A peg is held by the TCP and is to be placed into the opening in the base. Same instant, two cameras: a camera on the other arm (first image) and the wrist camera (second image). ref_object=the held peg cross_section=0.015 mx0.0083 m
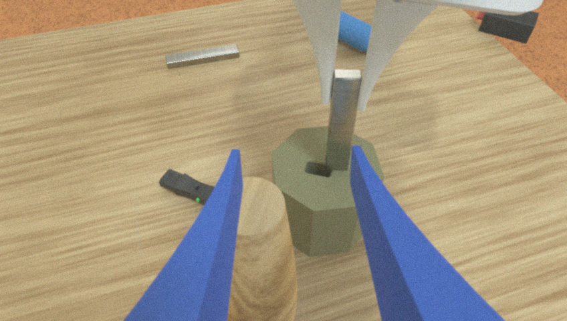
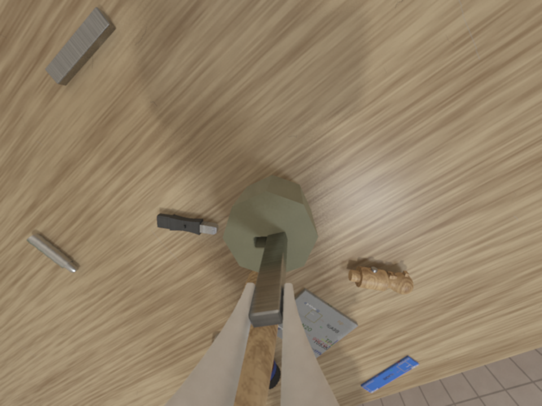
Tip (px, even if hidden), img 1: (336, 166)
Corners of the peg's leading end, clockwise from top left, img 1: (326, 162), (346, 162), (346, 170), (326, 169)
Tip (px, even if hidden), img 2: (277, 237)
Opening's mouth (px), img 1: (318, 168)
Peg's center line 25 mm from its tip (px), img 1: (339, 140)
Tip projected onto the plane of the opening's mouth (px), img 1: (336, 166)
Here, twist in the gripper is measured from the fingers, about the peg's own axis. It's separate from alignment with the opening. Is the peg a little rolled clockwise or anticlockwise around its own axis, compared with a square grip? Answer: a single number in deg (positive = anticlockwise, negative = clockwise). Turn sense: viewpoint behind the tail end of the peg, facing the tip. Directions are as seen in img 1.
13
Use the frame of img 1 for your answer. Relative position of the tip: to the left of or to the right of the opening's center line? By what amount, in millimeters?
Right, 11.4 mm
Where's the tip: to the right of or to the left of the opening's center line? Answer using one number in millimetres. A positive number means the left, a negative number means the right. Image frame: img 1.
-11.4
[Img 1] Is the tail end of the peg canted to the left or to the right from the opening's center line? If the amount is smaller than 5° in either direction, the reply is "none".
none
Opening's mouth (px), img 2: (264, 242)
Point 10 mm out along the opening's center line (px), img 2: (262, 249)
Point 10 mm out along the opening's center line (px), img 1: (319, 158)
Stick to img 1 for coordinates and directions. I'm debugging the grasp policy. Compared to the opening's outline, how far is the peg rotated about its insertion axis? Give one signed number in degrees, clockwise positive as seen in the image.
-13°
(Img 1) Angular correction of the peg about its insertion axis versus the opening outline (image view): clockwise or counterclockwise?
clockwise
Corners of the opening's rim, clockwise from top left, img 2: (253, 237), (274, 237), (275, 248), (254, 248)
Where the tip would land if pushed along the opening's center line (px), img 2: (277, 237)
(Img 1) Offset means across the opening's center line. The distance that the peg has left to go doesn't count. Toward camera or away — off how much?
3.8 mm away from the camera.
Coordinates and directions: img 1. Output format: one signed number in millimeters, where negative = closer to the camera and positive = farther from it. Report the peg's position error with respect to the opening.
3.8
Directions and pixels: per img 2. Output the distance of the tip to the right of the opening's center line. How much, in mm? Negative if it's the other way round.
9.7
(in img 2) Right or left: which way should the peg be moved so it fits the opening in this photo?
left
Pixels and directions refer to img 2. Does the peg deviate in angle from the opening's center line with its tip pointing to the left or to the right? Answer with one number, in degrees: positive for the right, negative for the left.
1
